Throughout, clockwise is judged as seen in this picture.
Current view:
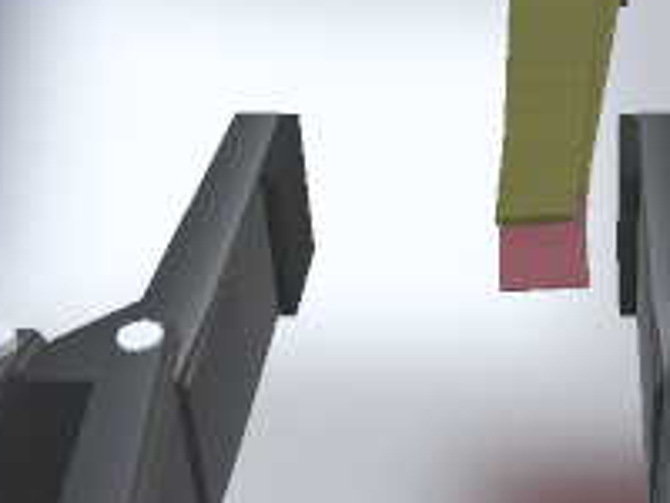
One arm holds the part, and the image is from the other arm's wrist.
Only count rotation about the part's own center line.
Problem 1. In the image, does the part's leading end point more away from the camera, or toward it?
toward
